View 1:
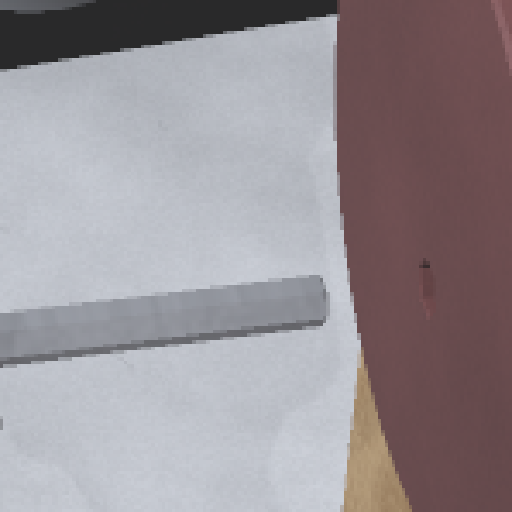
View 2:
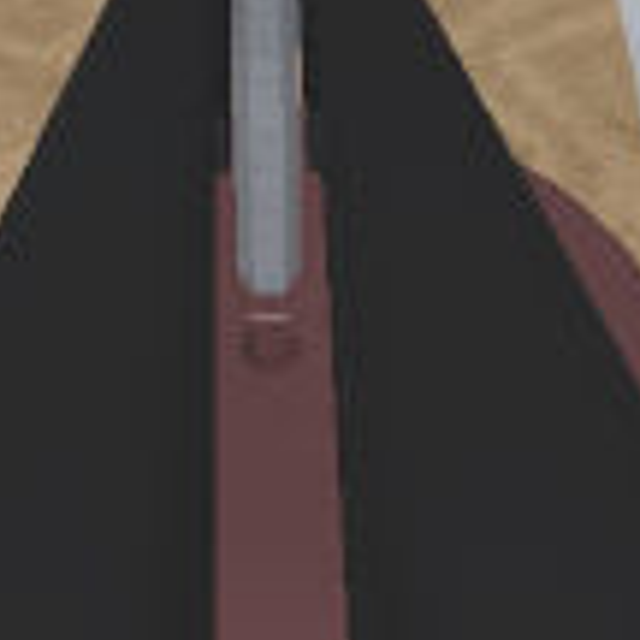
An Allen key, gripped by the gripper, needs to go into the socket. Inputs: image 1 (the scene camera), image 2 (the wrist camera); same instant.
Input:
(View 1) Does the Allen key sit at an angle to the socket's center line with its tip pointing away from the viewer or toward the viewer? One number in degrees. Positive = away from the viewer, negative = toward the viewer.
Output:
0
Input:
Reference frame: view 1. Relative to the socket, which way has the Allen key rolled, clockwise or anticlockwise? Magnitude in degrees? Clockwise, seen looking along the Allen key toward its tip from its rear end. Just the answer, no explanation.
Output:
0°
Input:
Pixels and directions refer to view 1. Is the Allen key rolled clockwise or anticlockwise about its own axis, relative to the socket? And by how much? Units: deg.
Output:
0°
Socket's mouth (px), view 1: (427, 288)
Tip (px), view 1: (323, 300)
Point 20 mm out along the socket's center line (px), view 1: (233, 313)
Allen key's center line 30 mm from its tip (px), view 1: (22, 337)
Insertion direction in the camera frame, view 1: [0.94, -0.07, 0.33]
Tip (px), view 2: (269, 273)
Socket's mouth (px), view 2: (271, 344)
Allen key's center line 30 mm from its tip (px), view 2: (264, 37)
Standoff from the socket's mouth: 10.8 mm
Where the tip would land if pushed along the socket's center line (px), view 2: (271, 346)
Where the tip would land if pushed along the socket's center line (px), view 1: (427, 287)
